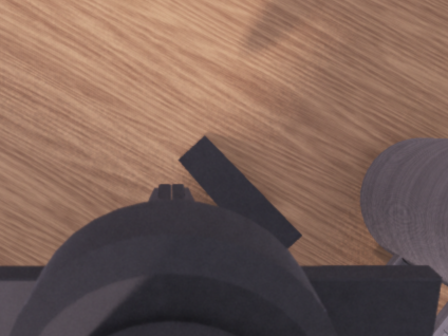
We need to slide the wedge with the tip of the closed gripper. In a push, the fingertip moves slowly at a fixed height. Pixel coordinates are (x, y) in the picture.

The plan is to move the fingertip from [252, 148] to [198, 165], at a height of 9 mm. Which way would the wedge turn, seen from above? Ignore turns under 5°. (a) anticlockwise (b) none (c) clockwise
a
